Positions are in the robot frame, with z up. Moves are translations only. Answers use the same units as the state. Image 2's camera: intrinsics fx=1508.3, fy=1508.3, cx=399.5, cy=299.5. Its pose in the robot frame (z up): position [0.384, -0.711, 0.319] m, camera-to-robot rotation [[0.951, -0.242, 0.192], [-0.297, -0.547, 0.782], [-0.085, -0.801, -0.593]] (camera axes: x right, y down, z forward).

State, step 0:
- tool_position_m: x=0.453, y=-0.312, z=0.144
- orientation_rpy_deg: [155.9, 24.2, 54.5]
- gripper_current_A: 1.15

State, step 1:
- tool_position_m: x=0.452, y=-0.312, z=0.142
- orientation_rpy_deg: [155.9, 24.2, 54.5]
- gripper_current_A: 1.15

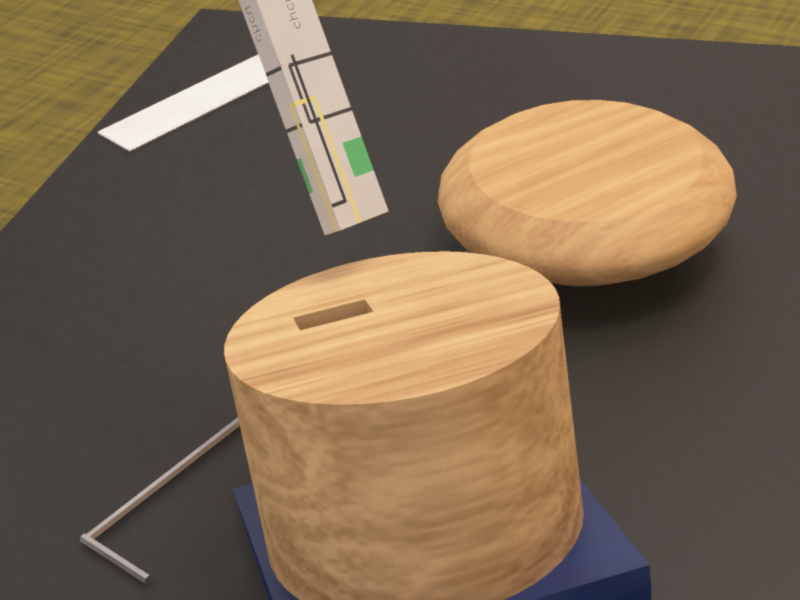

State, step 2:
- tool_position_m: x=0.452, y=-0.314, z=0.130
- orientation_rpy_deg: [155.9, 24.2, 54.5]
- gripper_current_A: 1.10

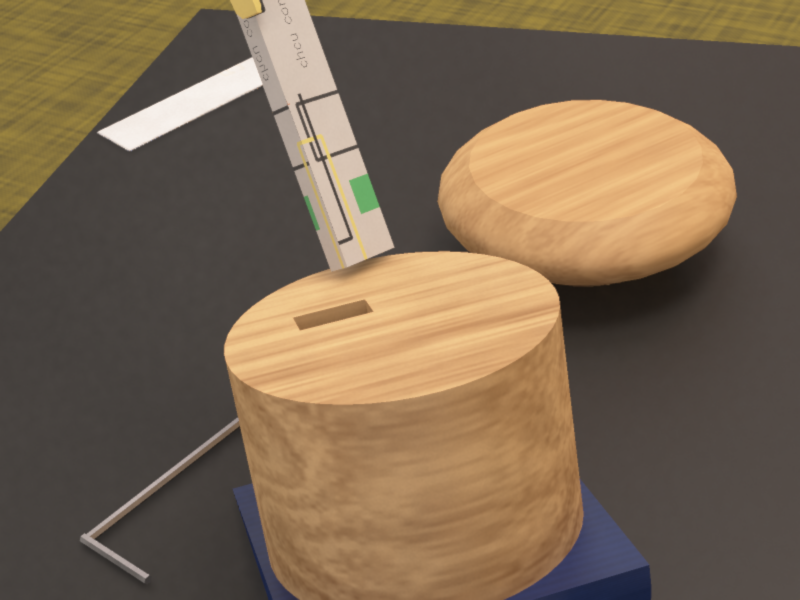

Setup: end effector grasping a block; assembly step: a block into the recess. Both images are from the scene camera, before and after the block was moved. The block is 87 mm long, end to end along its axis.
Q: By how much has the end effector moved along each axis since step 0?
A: x=-0.001, y=-0.002, z=-0.014
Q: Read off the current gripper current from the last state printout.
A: 1.10 A
